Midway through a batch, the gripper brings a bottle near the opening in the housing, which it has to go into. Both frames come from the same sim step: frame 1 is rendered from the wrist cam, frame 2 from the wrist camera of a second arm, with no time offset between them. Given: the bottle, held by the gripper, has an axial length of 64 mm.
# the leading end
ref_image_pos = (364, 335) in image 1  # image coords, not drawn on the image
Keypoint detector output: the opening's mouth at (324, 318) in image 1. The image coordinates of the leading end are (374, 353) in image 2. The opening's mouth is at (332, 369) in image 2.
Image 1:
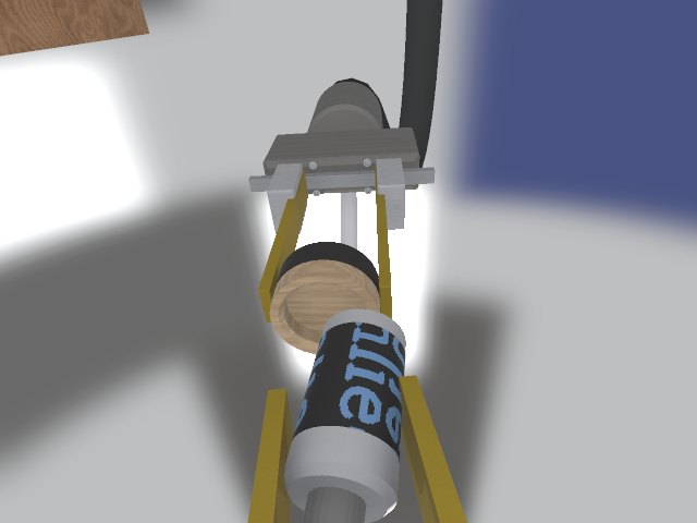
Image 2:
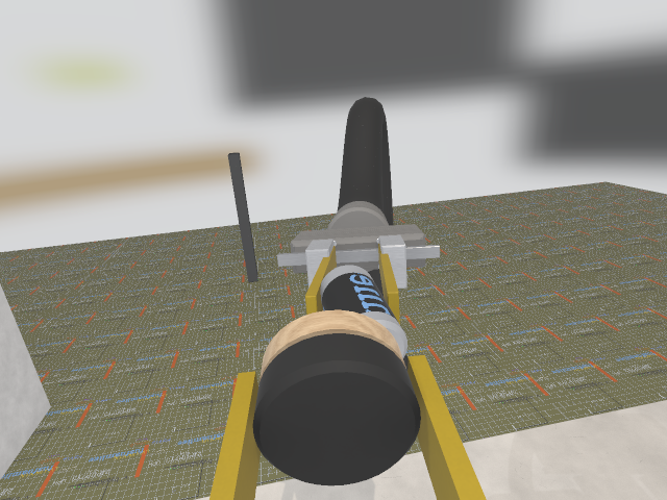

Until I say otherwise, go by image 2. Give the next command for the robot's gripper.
Tilt the bottle's back end 7° to the right, pivoting on its leading end. Shift the bottle 15.0 mm to the left and 14.4 mm toward the viewer. Then guide it straight in.
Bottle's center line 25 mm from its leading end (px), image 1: (353, 400)
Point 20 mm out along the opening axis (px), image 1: (320, 358)
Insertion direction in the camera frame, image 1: [0.04, -0.60, 0.80]
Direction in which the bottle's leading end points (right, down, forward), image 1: [0.15, -0.60, 0.79]
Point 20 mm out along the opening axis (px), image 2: (329, 331)
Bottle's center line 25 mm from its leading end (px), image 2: (358, 317)
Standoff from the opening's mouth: 21.8 mm
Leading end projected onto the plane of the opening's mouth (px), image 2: (385, 396)
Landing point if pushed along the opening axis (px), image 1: (364, 292)
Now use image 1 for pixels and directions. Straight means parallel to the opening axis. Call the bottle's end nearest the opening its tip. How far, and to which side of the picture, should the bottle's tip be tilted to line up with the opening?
7° to the left
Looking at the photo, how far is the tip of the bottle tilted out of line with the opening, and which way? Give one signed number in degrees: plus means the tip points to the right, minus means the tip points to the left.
7°
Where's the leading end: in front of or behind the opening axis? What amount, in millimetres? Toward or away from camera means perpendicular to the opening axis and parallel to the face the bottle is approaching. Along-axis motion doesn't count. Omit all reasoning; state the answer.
14.9 mm in front
